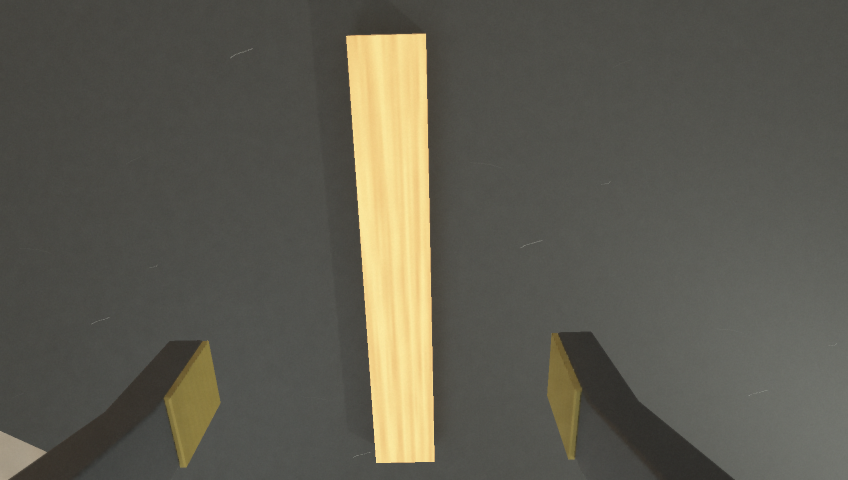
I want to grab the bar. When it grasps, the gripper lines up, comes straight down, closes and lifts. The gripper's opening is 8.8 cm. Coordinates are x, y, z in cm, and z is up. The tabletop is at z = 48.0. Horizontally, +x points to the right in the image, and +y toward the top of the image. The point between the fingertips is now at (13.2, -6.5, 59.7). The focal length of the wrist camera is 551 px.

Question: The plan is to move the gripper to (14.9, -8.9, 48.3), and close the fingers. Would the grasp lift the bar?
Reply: Yes.
